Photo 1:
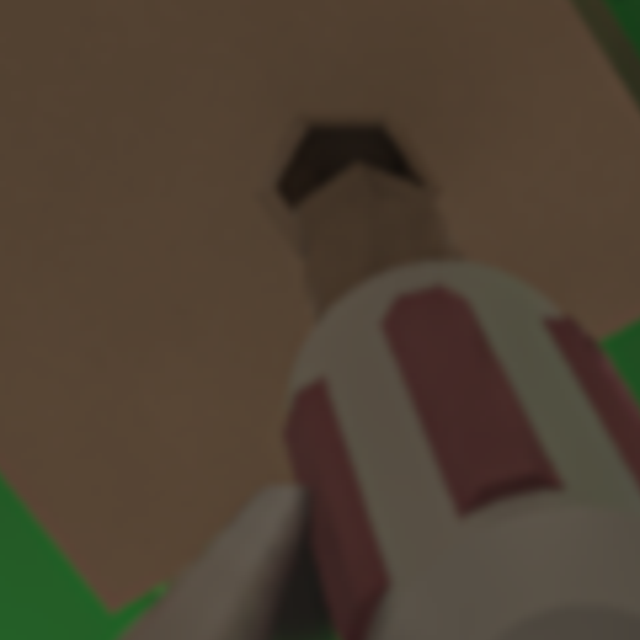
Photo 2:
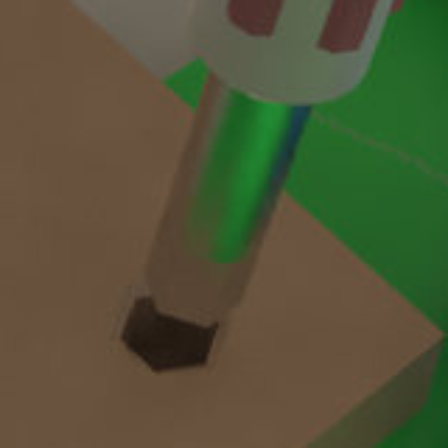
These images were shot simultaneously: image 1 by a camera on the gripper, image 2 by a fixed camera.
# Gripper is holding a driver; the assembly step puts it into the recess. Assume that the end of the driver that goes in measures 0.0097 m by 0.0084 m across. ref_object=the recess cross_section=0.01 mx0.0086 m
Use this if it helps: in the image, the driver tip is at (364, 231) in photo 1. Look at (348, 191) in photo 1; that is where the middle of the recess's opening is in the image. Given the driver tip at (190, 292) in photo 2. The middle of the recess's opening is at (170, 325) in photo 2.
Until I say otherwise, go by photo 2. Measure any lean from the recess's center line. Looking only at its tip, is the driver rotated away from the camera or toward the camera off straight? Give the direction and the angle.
Toward the camera, 9.1°
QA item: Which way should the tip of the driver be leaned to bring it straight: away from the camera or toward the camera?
The tip should be leaned 9.1° away from the camera.
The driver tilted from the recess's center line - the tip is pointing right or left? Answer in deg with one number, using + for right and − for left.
-7.0
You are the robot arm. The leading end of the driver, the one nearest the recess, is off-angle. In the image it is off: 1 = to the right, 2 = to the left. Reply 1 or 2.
2
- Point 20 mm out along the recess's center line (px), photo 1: (330, 313)
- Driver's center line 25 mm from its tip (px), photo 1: (416, 351)
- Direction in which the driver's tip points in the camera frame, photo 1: [-0.26, -0.28, 0.92]
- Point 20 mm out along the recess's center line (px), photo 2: (187, 208)
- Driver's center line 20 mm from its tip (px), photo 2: (239, 149)
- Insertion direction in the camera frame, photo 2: [-0.02, 0.54, 0.84]
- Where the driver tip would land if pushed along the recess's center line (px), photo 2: (185, 326)
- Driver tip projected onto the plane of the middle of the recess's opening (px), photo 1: (369, 196)
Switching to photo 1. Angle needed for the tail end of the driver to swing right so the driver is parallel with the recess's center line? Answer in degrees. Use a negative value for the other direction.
-8.5
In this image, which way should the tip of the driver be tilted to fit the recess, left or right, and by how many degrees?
Right, 8.5 degrees
